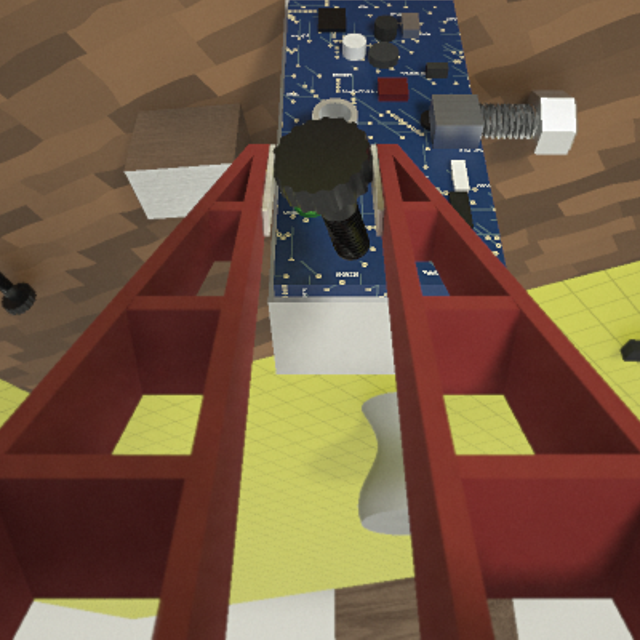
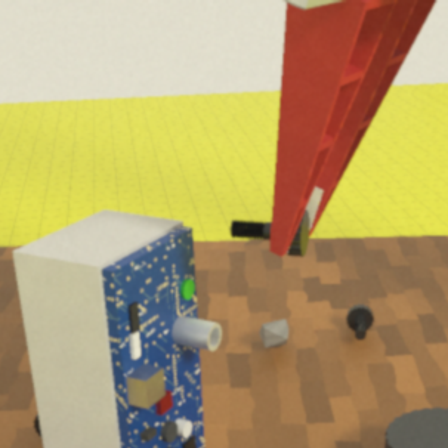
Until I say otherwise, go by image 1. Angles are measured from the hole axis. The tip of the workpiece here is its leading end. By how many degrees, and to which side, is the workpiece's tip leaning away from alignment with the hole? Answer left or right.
13 degrees, right
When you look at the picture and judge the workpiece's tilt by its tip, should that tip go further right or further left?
The tip should go further left.
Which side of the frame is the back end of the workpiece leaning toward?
Left
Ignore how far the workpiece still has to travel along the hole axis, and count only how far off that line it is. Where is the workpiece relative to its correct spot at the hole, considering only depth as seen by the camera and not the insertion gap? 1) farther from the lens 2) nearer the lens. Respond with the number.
2
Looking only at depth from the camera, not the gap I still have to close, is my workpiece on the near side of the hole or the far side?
It's on the near side.
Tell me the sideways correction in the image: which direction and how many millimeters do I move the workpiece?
Left, 4.1 mm
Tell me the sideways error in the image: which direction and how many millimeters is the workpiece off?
Right, 4.1 mm
